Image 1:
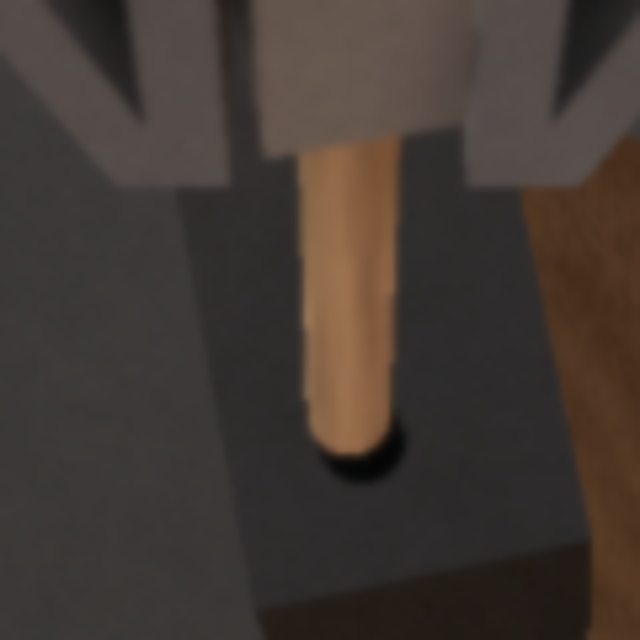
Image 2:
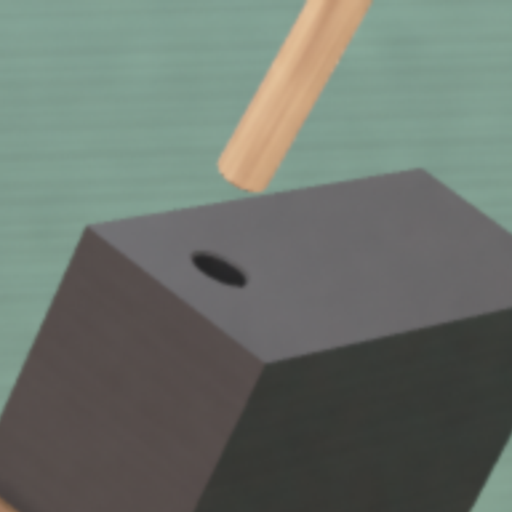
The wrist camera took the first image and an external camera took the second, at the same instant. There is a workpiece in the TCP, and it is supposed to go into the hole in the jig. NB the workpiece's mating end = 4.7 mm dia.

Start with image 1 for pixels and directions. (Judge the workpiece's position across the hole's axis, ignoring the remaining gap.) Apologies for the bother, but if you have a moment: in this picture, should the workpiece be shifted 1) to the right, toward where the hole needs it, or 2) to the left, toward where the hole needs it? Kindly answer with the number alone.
1
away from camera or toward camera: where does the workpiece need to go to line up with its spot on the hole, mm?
away from camera, 2.7 mm
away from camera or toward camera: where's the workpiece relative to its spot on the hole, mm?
toward camera, 2.7 mm
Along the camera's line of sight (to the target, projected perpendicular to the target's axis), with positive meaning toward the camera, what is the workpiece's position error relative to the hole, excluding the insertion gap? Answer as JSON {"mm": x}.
{"mm": 2.7}
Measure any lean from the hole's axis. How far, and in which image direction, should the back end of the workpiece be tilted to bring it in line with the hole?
5° to the left
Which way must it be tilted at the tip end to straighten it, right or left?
right
